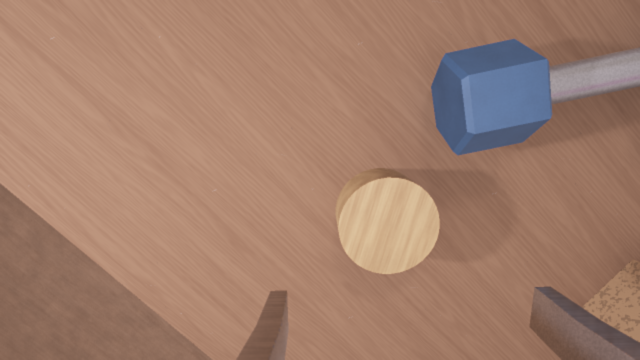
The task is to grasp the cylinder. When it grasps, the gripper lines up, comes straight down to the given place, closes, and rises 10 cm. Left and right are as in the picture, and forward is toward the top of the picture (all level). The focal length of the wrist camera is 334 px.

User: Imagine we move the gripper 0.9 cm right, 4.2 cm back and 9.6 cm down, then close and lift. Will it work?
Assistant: No.

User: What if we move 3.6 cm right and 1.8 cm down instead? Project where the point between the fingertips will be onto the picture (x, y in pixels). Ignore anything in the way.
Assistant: (476, 287)

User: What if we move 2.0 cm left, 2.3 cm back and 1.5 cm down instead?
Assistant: (356, 334)

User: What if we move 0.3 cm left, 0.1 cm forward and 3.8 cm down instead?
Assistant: (384, 266)
